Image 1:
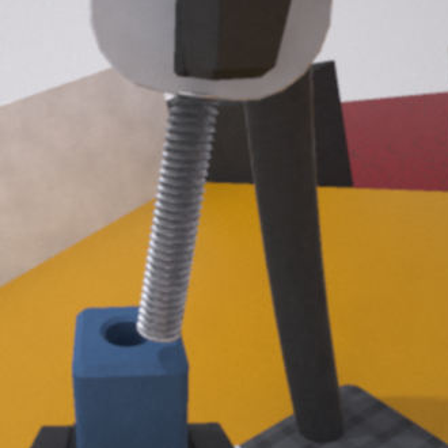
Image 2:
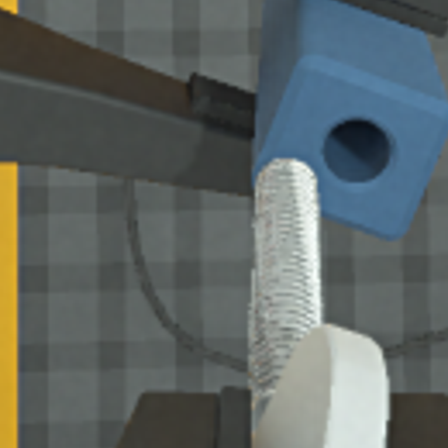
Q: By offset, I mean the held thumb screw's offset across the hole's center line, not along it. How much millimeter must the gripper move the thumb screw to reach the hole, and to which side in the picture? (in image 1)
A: 4.4 mm to the left
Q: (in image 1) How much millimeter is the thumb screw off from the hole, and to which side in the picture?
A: 4.4 mm to the right
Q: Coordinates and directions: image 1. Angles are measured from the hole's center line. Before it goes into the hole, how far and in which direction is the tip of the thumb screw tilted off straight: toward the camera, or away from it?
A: 4° toward the camera
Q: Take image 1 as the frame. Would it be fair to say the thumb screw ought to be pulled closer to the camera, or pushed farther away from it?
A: pushed
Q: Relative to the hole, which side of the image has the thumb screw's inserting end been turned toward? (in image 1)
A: Left
